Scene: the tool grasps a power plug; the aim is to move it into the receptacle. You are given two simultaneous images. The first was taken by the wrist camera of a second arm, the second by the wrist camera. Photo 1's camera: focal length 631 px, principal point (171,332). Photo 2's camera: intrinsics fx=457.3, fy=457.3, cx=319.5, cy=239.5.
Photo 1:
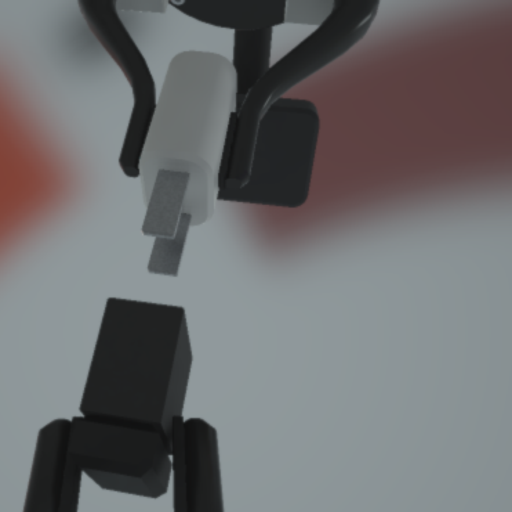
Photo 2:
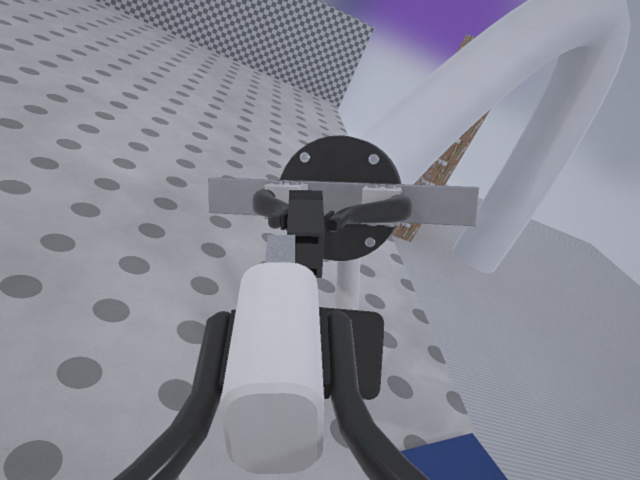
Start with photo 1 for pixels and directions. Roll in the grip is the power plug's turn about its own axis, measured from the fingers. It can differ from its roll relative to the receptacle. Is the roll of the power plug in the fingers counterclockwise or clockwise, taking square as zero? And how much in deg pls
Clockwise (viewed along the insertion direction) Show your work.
Across its tip, its midline runs from (144,253) to (175,257)
Square in the fingers, that would run from (144,253) to (175,257)
So it's rolled about 0°
Final answer: 0 deg
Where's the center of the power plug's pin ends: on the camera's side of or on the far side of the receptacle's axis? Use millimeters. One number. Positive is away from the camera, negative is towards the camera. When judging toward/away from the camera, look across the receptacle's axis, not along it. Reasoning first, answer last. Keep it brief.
Photo 1: tip at (159,255), receptacle at (154,328)
Photo 2: tip at (282,259), receptacle at (305,256)
Let g be the gap along the axis, d the offset away from photo 1's camera, and s the offset to the right in photo 1
s ≈ -1.8 mm
In photo 1 it looks 14.2 mm out along the axis: 0.93 g - 0.38 d = 14.2
In photo 2 it looks 0.6 mm out along the axis: 0.65 g - 0.75 d - 0.14 s = 0.6
Solving: g = 23.3 mm, d = 19.8 mm
Final answer: 19.8
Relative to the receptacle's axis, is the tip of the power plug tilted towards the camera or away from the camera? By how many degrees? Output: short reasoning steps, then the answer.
Tip at (159,255)
30 mm back along its center line: (189,144)
If it were straight, that would be at (187,135)
The difference has a component of 8.0 px away from the camera
At about 3.04 px/mm, that's 8.0 / 3.04 = 2.6 mm
Its back end leans asin(2.6 / 30) = 5° that way, so its tip points towards the camera
Final answer: towards, 5 deg
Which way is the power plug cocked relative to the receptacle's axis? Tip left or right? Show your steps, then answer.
Tip at (159,255)
30 mm back along its center line: (189,144)
If it were straight, that would be at (187,135)
The difference has a component of 4.0 px right
At about 4.62 px/mm, that's 4.0 / 4.62 = 0.9 mm
Its back end leans asin(0.9 / 30) = 2° that way, so its tip points left
Final answer: left
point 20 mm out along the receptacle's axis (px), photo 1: (178,219)
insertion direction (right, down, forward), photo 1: [-0.19, 0.91, -0.38]
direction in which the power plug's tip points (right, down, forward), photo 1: [-0.21, 0.86, -0.46]
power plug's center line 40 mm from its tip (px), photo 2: (275,398)
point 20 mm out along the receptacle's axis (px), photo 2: (305,304)
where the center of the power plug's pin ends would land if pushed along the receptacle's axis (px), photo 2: (285,204)
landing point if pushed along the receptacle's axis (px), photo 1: (134,365)
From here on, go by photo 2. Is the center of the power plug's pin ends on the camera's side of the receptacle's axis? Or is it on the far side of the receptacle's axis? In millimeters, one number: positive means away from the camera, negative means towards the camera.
-18.9
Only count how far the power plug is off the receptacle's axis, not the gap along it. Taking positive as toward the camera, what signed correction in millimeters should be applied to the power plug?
-18.9 mm
